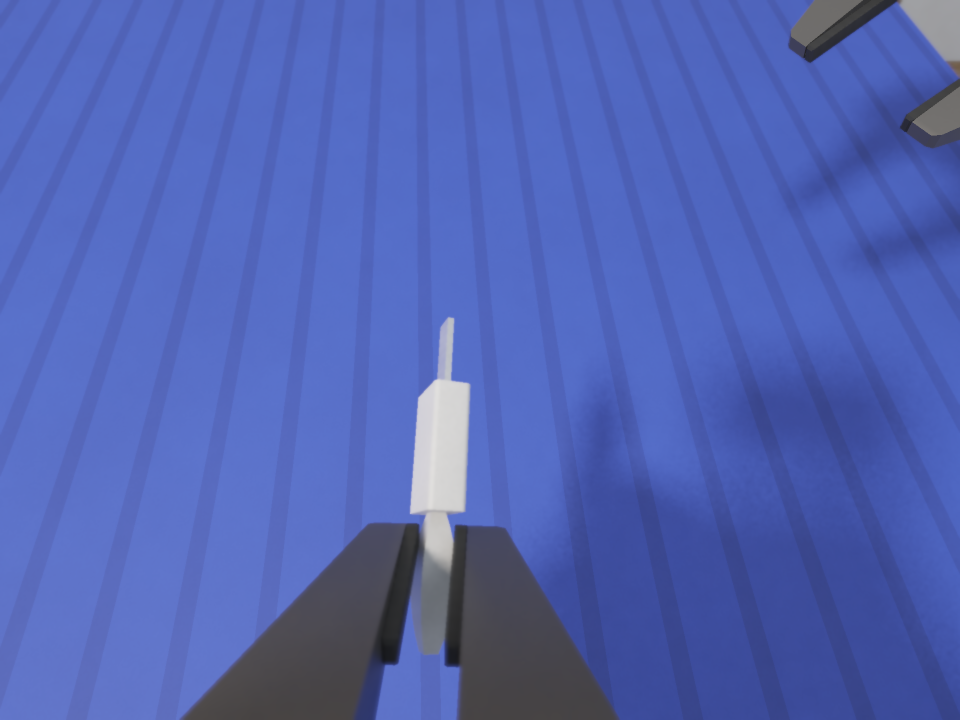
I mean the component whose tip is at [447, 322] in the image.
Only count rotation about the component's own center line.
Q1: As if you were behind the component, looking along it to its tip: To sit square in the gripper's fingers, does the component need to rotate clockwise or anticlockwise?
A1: Anticlockwise
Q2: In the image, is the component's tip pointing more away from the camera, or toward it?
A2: Away
